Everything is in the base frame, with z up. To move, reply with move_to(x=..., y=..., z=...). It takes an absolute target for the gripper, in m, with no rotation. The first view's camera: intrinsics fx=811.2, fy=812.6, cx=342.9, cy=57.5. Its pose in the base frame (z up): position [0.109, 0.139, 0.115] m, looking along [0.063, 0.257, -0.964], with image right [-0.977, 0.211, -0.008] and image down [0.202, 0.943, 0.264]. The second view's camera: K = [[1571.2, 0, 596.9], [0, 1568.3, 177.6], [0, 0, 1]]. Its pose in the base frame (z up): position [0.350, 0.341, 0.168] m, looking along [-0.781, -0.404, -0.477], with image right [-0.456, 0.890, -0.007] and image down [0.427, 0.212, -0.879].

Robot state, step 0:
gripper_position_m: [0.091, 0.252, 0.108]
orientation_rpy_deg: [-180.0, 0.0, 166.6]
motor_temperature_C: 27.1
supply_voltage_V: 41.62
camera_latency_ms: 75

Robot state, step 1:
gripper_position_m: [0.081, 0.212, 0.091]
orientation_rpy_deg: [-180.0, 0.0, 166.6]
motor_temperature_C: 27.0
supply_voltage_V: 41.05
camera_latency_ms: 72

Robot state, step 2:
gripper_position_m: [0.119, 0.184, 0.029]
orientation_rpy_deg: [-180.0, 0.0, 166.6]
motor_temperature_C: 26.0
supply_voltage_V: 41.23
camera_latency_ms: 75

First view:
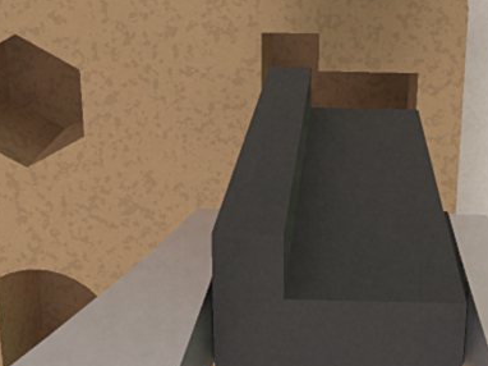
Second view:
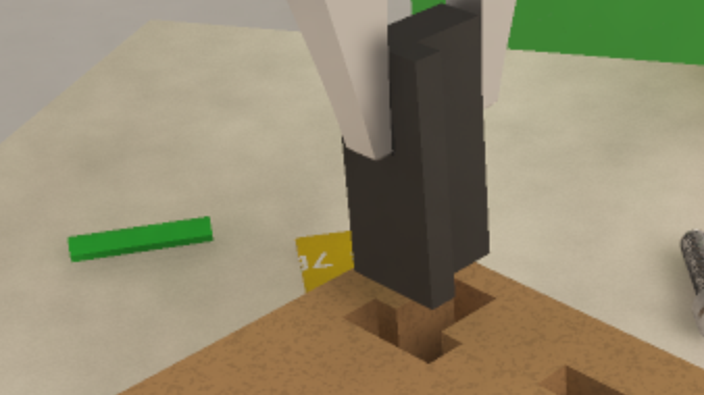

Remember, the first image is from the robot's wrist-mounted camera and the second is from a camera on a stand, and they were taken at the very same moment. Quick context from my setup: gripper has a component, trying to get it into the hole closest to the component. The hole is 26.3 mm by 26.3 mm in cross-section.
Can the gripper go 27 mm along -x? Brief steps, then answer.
Now at [0.119, 0.184, 0.029]
Move by [-0.027, 0.000, 0.000]
x: 0.119 - 0.027 = 0.092
y: 0.184 + 0.000 = 0.184
z: 0.029 + 0.000 = 0.029
Answer: move_to(x=0.092, y=0.184, z=0.029)
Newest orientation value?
[-180.0, 0.0, 166.6]
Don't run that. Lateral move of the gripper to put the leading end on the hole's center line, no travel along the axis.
move_to(x=0.120, y=0.183, z=0.029)
